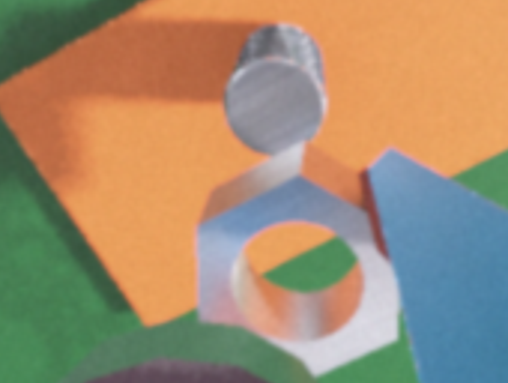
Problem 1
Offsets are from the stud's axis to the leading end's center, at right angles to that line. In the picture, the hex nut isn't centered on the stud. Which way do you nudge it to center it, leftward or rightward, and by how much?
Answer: Leftward, 4.1 mm

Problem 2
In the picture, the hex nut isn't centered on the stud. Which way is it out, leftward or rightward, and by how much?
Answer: Rightward, 4.1 mm

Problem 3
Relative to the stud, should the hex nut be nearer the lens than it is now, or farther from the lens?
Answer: Nearer
